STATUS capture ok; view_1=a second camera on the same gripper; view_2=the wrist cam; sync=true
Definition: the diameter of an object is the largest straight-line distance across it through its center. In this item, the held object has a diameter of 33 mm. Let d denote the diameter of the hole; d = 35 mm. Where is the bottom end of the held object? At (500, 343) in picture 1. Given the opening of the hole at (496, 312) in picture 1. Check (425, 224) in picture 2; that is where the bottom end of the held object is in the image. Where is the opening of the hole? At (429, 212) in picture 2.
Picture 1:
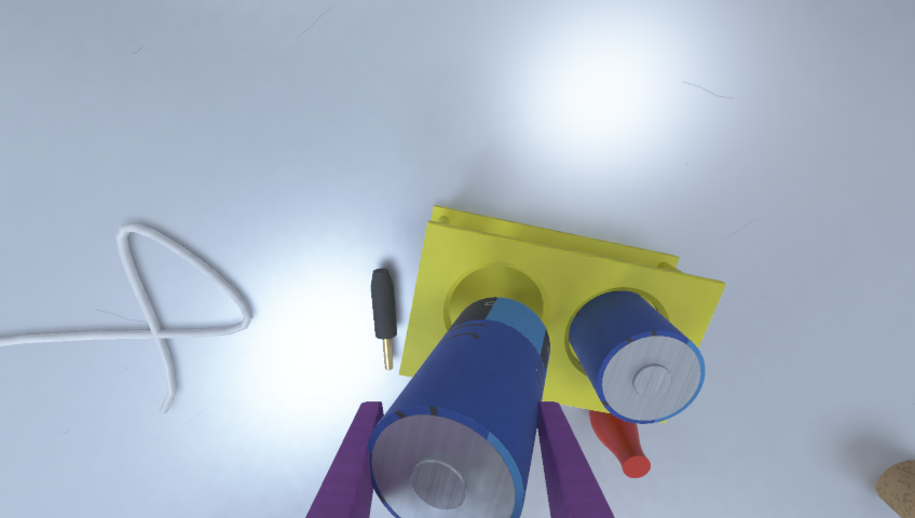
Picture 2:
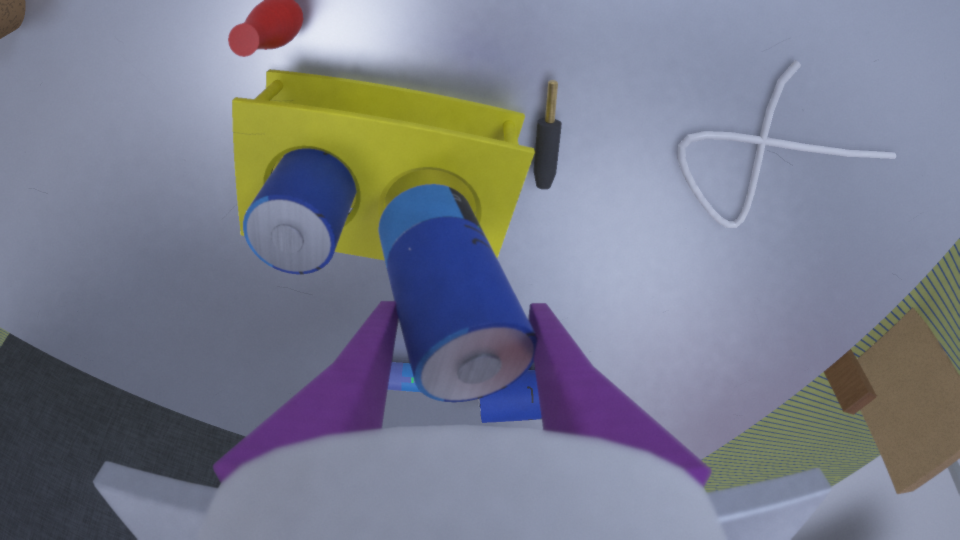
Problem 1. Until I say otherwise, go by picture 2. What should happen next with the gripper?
Swing the held object's tail end 17 degrees to the left, pivoting on its tip. Move the held object 0.7 mm to the right and 4.6 mm further from the camera. Then push it straight in.
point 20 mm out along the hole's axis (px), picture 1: (502, 339)
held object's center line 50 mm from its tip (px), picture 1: (456, 443)
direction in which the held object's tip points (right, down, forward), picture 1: [0.29, -0.27, 0.92]
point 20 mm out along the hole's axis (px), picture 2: (425, 245)
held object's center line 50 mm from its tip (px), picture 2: (466, 334)
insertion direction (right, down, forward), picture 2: [-0.02, -0.66, 0.75]
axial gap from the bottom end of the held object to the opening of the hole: 14.1 mm
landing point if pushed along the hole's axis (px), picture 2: (428, 202)
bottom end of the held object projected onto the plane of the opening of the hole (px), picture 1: (496, 324)
